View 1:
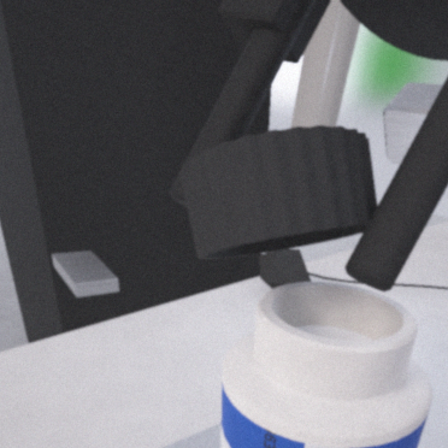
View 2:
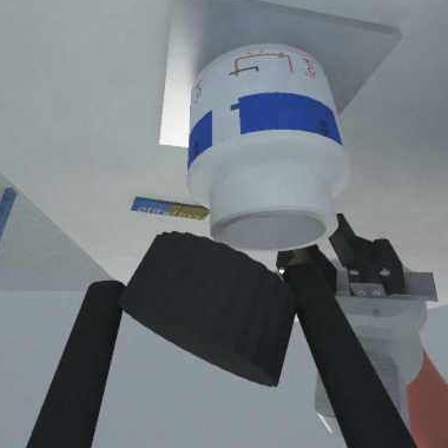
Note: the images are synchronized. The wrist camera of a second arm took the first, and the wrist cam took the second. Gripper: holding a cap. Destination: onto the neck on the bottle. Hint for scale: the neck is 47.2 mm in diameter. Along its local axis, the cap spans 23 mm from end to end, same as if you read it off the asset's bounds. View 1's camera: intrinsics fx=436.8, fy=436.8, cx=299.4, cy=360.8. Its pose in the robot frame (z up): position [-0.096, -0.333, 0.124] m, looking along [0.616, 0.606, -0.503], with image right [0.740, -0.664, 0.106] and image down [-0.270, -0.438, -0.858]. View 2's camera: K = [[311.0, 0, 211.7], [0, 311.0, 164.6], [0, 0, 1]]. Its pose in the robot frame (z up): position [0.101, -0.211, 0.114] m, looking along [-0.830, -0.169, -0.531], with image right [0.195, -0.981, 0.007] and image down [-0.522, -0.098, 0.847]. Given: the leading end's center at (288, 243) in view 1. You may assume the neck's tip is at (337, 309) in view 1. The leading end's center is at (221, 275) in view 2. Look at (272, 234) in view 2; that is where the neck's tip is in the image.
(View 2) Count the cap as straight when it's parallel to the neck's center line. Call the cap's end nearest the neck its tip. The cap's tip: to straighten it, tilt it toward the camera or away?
Toward, by 9°.
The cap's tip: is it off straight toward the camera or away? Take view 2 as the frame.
Away, by 9°.
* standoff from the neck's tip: 15 mm
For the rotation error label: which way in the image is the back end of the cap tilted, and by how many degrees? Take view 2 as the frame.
Left, 23°
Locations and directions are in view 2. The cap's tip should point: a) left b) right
a
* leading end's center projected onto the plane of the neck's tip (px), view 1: (284, 290)
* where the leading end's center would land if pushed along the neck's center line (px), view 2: (220, 235)
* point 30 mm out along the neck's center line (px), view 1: (355, 203)
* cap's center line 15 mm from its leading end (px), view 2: (203, 318)
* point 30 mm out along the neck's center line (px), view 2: (282, 323)
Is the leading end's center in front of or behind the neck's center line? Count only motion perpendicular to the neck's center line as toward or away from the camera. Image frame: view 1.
behind
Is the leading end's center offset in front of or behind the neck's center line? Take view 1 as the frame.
behind
